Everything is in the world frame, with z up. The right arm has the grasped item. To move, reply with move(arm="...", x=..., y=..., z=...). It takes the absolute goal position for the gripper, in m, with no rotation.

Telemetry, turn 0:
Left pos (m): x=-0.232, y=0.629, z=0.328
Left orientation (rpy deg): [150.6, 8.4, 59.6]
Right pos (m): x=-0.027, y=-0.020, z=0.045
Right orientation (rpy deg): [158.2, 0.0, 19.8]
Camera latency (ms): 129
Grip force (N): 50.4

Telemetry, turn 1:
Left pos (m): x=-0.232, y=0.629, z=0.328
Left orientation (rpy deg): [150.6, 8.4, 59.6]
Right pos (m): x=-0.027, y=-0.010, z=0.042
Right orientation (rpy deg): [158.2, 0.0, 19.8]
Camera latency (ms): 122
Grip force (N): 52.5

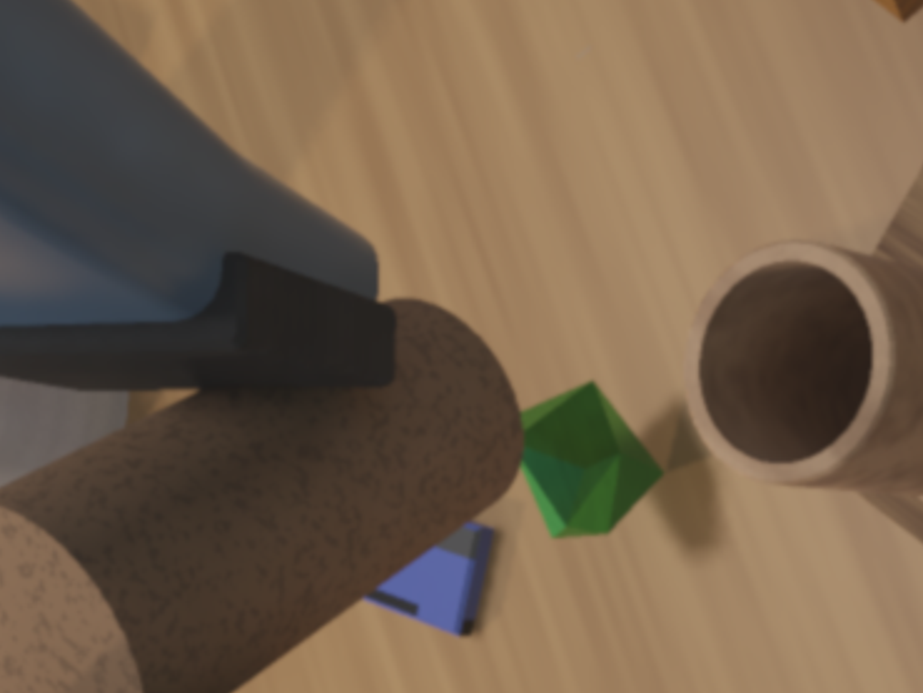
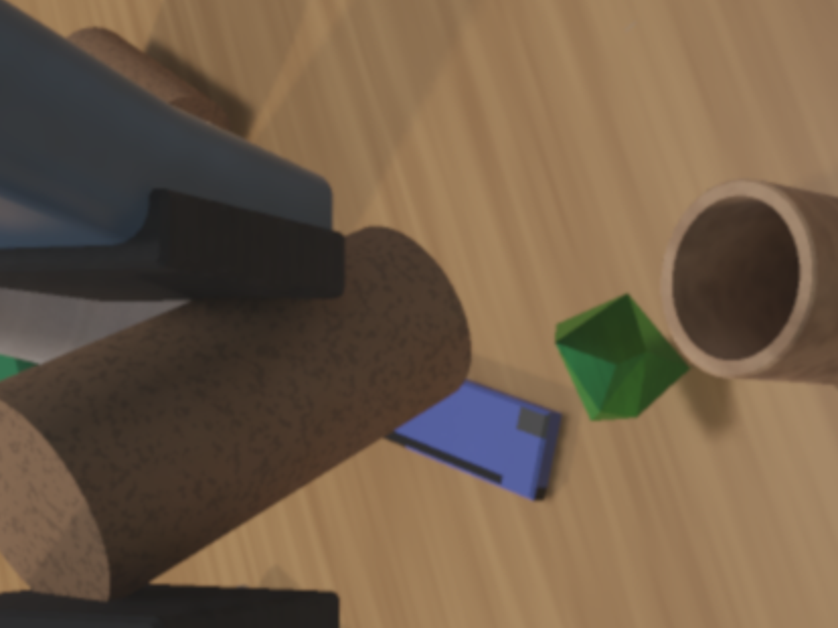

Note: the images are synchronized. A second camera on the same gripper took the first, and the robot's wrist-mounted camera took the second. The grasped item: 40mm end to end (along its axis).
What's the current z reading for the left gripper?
0.328
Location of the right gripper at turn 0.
x=-0.027, y=-0.020, z=0.045
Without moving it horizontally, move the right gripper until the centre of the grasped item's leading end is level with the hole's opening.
move(arm="right", x=-0.027, y=-0.010, z=-0.004)
